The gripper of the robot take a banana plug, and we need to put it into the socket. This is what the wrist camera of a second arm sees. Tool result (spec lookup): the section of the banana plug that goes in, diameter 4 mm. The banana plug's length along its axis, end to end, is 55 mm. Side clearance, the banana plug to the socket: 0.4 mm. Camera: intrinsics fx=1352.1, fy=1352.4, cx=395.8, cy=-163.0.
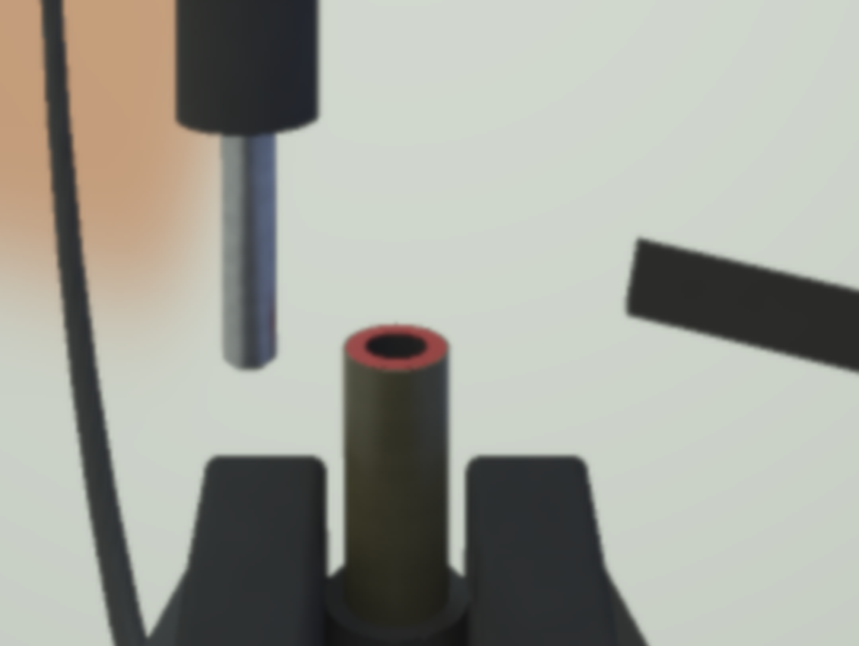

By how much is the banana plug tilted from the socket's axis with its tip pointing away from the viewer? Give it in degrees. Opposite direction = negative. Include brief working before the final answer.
If it were straight, the banana plug would be seen about 65° from end-on
It's seen about 65° from end-on
Its rear end leans 65 - 65 = 0°
=> 0
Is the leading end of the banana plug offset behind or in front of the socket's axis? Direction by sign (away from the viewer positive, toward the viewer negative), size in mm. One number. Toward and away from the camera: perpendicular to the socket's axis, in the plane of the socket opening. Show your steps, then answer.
Tip at (249, 362), socket at (396, 346)
Gap along the axis ≈ 0.1 mm
Pushed straight in, it lands at (249, 364)
Its miss has a component of 14.7 px toward the viewer
Scale that way ≈ 6.08 px/mm
Offset = 14.7 / 6.08 = 2.4 mm
=> -2.4
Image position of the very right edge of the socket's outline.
(428, 345)
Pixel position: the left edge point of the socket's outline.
(364, 347)
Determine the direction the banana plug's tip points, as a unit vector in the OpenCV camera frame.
[0.00, 1.00, 0.06]
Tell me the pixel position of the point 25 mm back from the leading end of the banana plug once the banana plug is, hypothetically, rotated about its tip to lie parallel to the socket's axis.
(247, 19)
